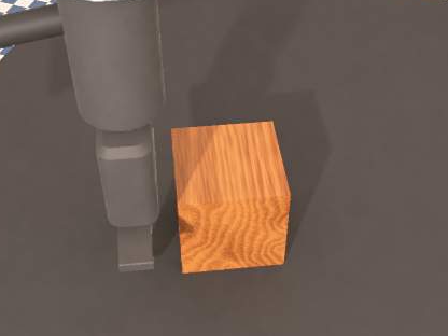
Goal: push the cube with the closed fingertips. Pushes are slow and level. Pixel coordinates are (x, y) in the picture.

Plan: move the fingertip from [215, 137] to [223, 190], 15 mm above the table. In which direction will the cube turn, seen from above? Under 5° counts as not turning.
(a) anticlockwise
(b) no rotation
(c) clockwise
b
